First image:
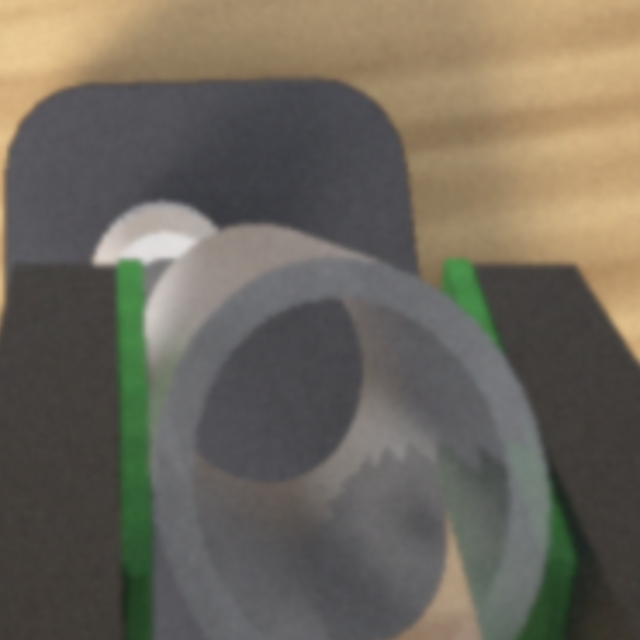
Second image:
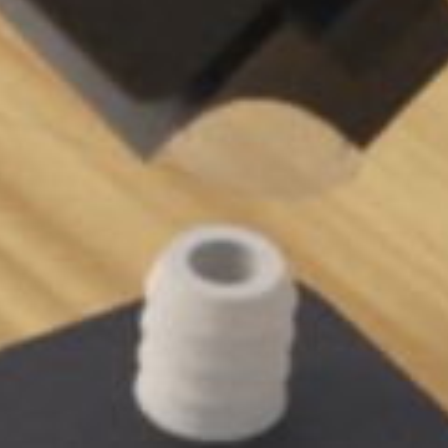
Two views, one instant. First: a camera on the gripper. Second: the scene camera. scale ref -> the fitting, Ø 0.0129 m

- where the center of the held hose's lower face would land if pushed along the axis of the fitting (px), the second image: [248, 304]
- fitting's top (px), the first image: [167, 302]
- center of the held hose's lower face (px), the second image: [264, 141]

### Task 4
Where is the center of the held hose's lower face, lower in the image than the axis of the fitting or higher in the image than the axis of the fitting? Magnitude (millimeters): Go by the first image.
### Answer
lower, 1.4 mm
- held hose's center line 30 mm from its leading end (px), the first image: [343, 466]

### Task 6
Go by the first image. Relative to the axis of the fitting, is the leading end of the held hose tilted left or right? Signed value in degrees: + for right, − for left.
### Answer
-1
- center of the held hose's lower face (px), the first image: [262, 363]
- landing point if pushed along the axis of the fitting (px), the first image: [241, 323]

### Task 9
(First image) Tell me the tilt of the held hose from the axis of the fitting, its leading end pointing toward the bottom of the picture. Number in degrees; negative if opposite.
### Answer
2

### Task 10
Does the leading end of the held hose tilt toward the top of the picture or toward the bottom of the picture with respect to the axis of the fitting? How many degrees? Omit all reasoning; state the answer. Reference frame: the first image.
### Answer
down, 2°
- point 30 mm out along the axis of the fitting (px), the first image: [180, 378]
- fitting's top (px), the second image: [224, 262]
